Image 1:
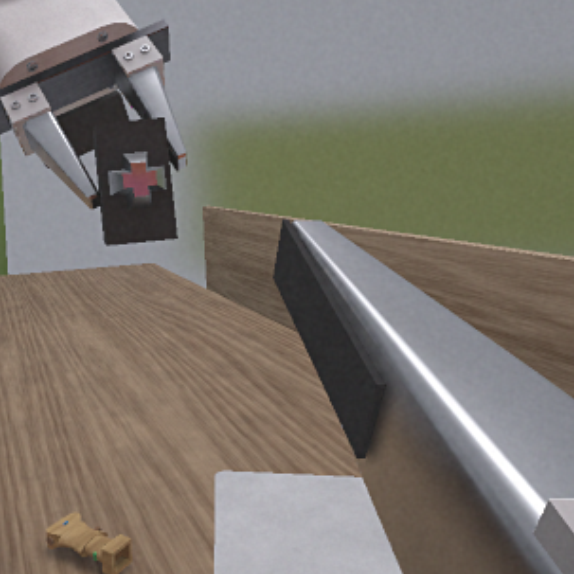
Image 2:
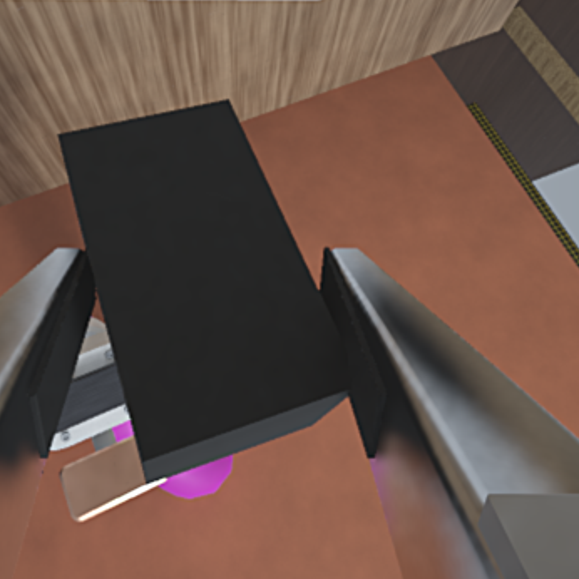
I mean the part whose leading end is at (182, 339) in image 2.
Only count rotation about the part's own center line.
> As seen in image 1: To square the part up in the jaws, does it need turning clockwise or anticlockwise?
Anticlockwise
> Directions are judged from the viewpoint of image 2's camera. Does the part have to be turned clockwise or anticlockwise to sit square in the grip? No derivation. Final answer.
Clockwise
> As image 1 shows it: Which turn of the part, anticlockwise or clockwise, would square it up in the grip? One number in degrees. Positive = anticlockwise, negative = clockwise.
19
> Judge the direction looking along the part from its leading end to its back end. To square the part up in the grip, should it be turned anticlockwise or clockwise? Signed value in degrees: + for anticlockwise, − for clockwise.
19
